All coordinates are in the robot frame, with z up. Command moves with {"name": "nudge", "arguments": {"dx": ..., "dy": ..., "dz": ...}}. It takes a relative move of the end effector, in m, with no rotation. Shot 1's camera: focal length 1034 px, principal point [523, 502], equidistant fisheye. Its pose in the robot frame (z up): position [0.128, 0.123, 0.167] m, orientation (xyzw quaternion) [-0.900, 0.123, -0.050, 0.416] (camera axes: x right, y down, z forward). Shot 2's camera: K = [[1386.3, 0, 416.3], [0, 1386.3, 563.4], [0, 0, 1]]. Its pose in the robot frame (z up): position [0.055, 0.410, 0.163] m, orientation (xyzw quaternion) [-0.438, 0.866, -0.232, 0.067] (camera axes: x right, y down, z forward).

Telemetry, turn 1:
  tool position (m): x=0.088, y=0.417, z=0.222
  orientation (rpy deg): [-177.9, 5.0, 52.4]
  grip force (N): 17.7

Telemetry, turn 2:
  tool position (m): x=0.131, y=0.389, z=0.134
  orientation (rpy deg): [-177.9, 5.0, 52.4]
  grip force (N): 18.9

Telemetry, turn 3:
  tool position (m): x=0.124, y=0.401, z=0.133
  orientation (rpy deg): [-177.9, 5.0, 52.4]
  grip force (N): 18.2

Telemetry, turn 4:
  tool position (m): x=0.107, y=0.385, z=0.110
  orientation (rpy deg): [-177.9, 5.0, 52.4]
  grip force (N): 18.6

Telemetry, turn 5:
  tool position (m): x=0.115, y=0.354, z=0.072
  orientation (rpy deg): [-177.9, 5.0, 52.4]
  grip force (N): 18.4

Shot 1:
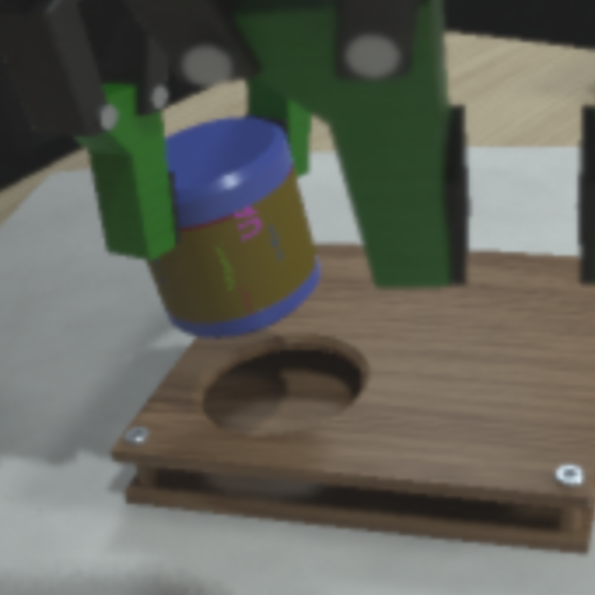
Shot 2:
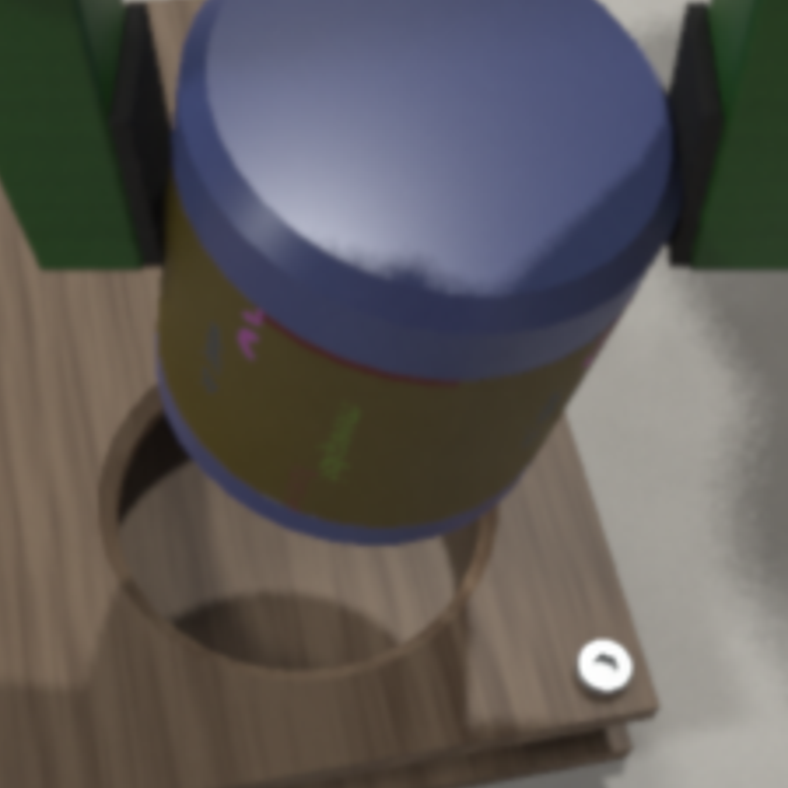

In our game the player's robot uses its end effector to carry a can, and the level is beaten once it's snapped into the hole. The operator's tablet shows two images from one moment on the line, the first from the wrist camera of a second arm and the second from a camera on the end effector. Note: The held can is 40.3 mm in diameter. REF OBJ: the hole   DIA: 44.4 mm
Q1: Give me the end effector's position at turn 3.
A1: x=0.124, y=0.401, z=0.133
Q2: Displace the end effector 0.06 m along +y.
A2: {"name": "nudge", "arguments": {"dx": 0.000, "dy": 0.060, "dz": 0.000}}
